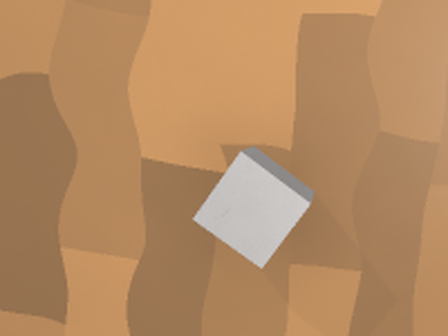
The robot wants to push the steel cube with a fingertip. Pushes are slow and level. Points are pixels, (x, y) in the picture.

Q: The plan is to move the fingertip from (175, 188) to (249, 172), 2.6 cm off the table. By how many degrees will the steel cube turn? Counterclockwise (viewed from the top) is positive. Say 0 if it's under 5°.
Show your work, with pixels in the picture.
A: In the picture, it goes mostly right.
The center of mass is at (257, 204). Projected to the push's height, it's at (254, 208).
The push's line passes above the center of mass.
Pushing right, above the center of mass, turns it clockwise.
Answer: -27
